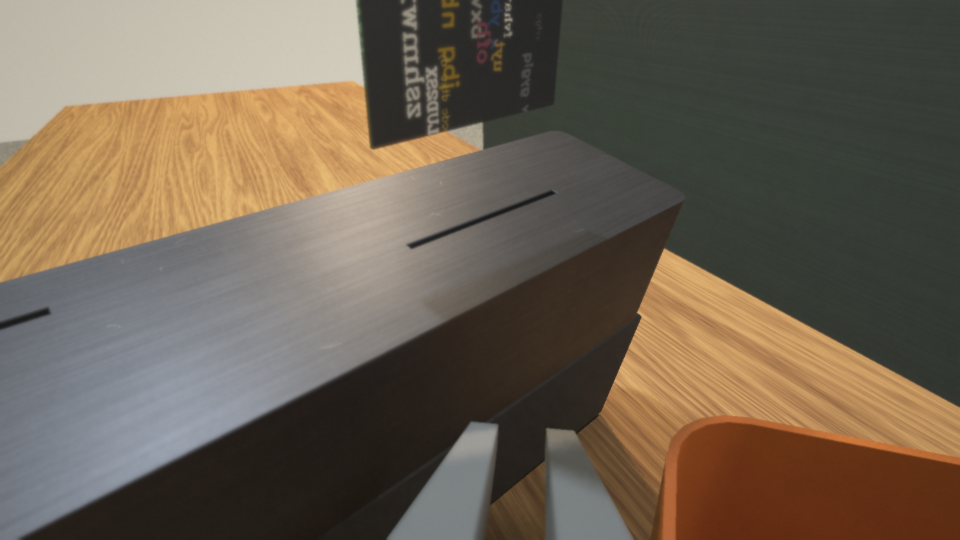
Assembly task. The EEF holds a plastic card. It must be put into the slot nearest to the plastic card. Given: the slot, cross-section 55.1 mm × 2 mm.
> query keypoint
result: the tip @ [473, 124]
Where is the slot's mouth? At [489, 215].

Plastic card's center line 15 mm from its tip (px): [473, 54]

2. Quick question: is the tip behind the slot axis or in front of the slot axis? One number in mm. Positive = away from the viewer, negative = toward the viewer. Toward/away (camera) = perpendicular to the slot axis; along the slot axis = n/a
-9.3

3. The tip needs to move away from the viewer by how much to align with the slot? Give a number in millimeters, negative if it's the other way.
9.3

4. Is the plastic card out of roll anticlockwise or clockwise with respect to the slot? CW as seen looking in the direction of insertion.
Clockwise
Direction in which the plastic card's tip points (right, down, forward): [-0.01, 0.85, 0.53]
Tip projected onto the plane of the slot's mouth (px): [458, 229]
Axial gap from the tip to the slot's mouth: 29.0 mm

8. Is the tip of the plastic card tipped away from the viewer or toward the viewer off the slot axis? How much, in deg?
5 degrees toward

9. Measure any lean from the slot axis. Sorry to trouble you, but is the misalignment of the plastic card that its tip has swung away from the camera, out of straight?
No

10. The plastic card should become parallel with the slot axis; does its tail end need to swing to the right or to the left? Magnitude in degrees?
7 degrees right

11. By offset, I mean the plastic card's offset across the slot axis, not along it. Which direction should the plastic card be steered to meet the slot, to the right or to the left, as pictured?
It should be steered to the right.
